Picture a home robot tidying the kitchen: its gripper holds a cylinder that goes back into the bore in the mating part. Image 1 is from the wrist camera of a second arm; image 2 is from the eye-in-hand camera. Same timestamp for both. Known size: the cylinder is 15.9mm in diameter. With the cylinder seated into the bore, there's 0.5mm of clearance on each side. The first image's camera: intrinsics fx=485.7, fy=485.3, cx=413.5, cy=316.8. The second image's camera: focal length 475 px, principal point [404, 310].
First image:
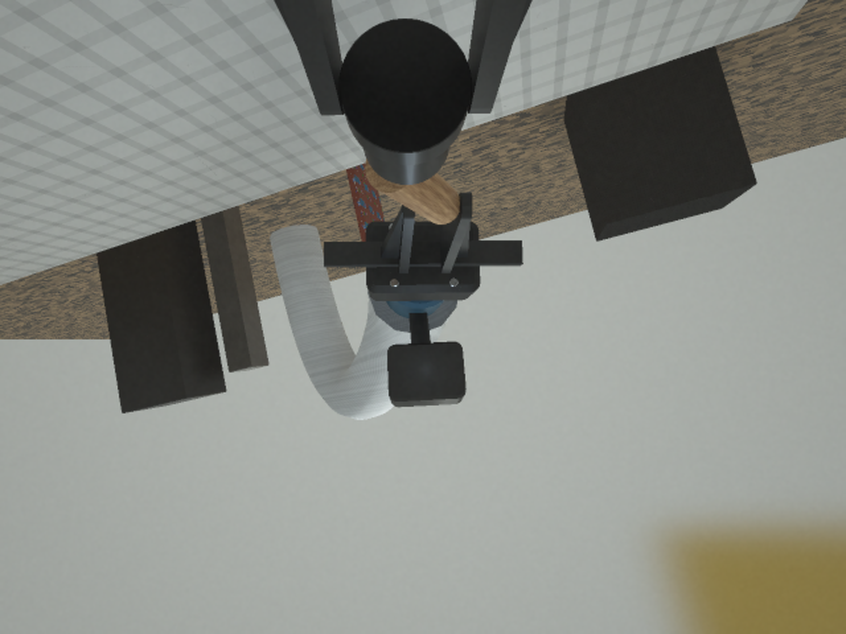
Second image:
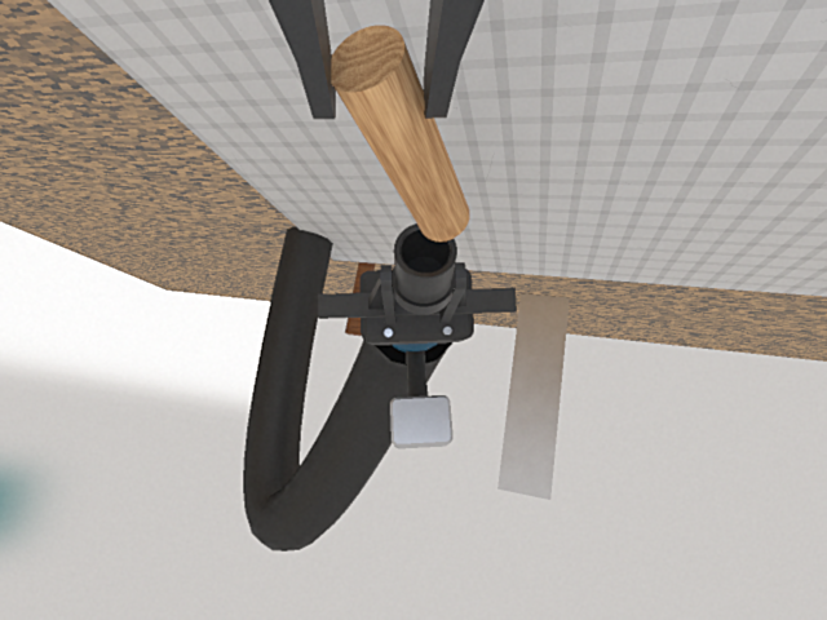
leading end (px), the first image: [390, 165]
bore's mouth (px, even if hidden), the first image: [406, 141]
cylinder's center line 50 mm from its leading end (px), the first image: [435, 199]
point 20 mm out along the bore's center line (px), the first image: [406, 164]
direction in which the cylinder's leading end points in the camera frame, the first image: [-0.31, 0.03, -0.95]
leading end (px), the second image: [444, 217]
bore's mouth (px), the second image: [425, 249]
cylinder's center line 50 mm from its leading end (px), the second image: [385, 99]
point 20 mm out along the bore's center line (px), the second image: [427, 217]
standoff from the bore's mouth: 20 mm
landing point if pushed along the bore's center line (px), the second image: [440, 249]
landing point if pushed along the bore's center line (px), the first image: [386, 142]
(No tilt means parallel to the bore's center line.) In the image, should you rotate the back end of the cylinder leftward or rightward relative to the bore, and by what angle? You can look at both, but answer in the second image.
Rightward, 18°
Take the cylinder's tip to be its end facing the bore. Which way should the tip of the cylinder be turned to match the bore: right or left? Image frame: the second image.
Left
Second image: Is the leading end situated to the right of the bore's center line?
yes
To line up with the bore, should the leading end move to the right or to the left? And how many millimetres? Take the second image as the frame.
left, 5 mm
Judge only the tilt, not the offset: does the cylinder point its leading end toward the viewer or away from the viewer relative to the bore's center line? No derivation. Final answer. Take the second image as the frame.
away
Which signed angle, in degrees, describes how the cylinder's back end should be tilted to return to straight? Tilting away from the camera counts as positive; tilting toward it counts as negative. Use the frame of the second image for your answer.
+3°
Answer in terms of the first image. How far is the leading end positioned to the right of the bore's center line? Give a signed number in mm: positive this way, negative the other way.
-5
